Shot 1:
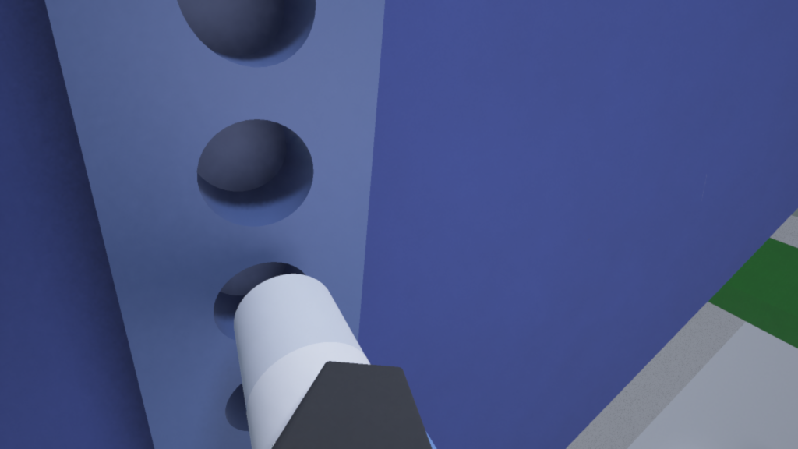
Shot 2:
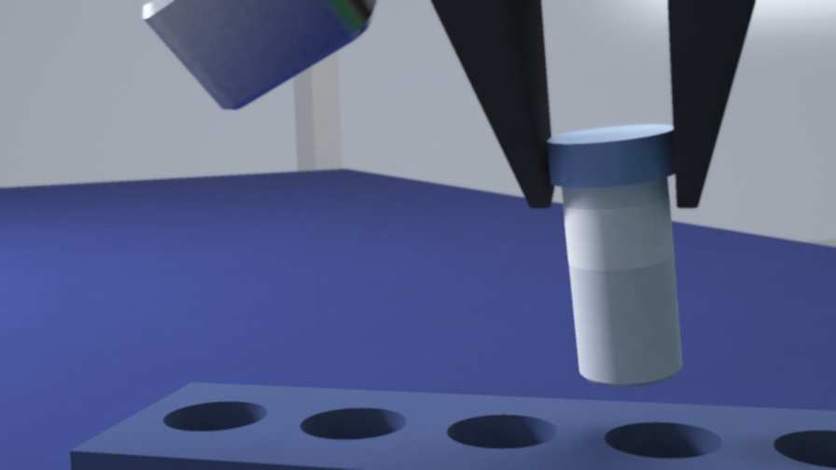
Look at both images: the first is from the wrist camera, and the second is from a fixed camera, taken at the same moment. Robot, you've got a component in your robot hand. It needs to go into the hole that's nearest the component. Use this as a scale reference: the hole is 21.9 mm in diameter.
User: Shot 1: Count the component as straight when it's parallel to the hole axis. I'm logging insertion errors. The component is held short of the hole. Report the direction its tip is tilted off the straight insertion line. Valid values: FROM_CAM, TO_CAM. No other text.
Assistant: FROM_CAM
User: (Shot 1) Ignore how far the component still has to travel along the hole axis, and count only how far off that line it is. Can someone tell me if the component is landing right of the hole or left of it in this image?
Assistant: It's landing right of it.
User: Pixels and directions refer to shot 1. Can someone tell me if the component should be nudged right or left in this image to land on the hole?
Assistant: It should be nudged left.
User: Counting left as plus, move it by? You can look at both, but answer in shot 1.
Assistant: 2.7 mm
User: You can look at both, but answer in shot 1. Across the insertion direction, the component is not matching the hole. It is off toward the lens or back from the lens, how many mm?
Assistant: Toward the lens, 5.4 mm.
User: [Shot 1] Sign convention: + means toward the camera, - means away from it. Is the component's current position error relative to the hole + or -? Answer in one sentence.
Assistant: The error is +.
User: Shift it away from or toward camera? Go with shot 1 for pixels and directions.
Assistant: Away
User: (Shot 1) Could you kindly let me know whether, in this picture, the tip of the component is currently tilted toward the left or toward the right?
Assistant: The tip is tilted toward the right.
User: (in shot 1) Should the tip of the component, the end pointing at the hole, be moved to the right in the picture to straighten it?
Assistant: No
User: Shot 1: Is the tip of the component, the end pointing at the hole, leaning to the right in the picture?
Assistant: Yes
